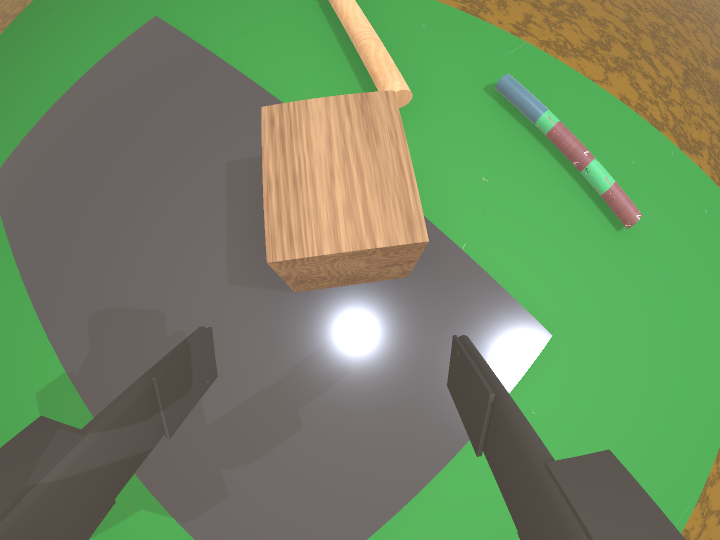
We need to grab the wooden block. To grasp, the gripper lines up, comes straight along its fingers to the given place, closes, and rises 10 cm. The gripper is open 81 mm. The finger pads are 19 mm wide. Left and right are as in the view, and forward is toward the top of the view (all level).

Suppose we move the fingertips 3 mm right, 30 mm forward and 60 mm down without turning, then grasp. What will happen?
It slips out as the fingers close.
